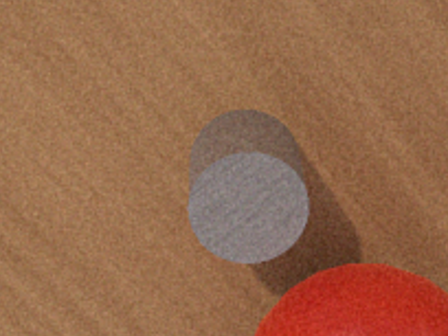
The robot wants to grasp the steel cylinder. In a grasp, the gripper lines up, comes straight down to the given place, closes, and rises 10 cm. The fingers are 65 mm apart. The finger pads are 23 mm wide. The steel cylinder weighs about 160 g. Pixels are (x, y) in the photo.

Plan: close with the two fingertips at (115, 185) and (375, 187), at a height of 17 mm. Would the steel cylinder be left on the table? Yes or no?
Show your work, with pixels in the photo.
Way in: clear.
The fingers overlap it by 14 mm from their tips.
Width at the pads: 28 mm
Once gripped, the pads press on it head-on.
Weight: about 160 g
Center of mass: (246, 184), 0 mm horizontally from the middle of where it's gripped
The pads can hold that.
Answer: No
